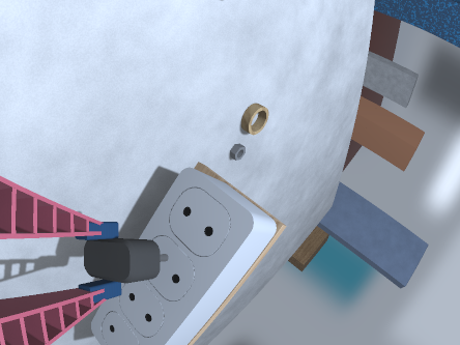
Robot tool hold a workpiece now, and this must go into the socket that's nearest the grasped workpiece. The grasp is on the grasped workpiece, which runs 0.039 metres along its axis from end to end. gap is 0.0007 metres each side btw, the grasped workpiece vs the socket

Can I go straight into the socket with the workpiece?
No. Tilt the workpiece's tail end 2.3° toward the top of the picture and 3.5° further from the camera, pivoting on its tip. Turn it 37.8° clockwise, as seen from its tail end. Move the workpiece 7 mm toward the bottom of the picture and 5 mm nearer to the camera. Then push it straight in.

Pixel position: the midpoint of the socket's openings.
x=166, y=268

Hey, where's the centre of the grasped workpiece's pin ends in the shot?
x=153, y=256

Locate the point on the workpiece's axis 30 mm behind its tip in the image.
x=118, y=258

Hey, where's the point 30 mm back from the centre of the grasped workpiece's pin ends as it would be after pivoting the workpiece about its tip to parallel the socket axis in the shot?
x=115, y=256

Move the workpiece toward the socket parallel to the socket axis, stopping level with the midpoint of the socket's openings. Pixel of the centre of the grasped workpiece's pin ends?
x=159, y=256

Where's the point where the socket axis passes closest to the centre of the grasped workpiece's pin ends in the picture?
x=159, y=268
